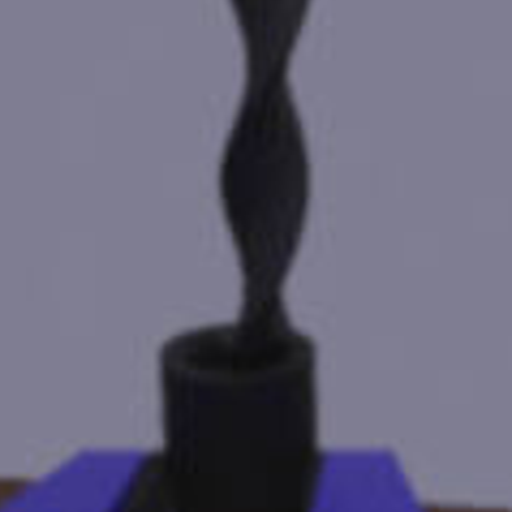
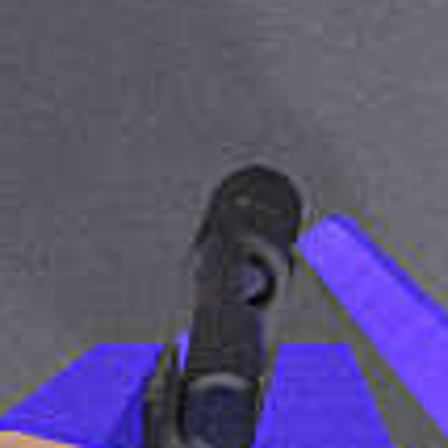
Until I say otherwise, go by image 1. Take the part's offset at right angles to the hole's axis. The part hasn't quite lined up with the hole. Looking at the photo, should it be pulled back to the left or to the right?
It should be pulled back to the left.
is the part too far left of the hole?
no
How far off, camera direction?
2.4 mm too far from the camera.
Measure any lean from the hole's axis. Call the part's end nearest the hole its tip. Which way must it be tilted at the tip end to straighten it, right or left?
right
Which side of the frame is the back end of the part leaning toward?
Right
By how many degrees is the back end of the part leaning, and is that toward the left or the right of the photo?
3°, toward the right.
